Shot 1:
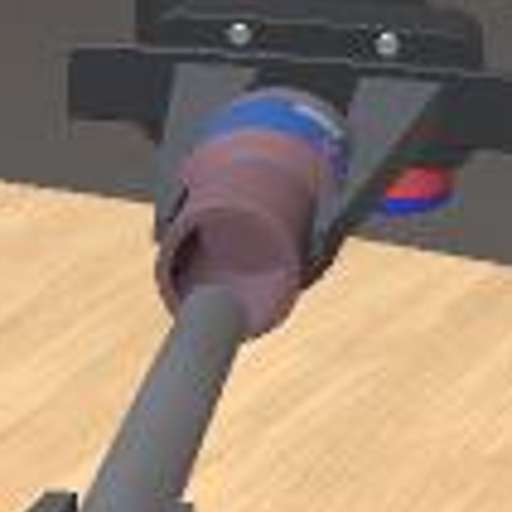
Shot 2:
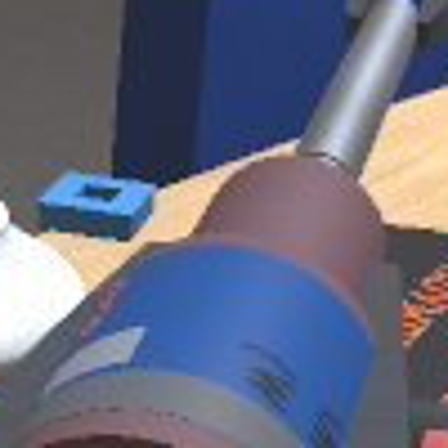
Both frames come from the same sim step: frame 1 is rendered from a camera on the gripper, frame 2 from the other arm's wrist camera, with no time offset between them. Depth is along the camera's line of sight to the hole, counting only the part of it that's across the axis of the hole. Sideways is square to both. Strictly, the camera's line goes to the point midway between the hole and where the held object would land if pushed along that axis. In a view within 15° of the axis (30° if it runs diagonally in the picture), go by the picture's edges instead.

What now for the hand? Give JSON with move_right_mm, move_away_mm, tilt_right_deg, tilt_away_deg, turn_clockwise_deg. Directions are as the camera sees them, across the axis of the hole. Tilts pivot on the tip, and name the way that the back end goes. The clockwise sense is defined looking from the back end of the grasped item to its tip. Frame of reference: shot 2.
{"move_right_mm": 0.5, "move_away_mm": -0.7, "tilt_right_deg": 0, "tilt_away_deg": 0, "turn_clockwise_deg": 0}
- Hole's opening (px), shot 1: (227, 274)
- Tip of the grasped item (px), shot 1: (214, 316)
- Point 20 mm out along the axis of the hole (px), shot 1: (209, 313)
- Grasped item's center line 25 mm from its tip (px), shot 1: (187, 376)
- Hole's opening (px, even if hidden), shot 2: (295, 241)
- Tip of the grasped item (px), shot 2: (317, 186)
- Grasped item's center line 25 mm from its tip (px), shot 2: (346, 124)
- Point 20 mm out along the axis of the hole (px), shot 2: (323, 182)
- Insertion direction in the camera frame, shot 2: [-0.03, 0.48, -0.88]
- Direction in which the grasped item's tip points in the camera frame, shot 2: [-0.03, 0.48, -0.88]
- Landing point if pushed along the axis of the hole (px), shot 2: (289, 244)
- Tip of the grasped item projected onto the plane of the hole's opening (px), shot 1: (232, 277)
